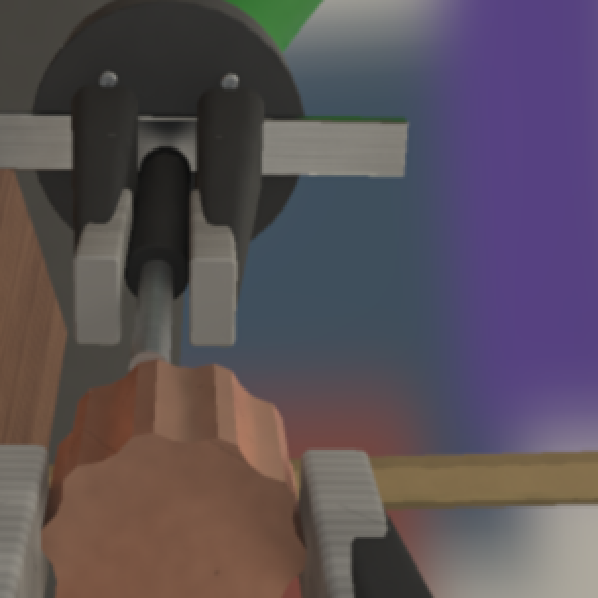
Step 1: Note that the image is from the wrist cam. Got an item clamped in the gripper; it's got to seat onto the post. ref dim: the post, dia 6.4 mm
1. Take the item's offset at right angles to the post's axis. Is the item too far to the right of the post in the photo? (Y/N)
Y
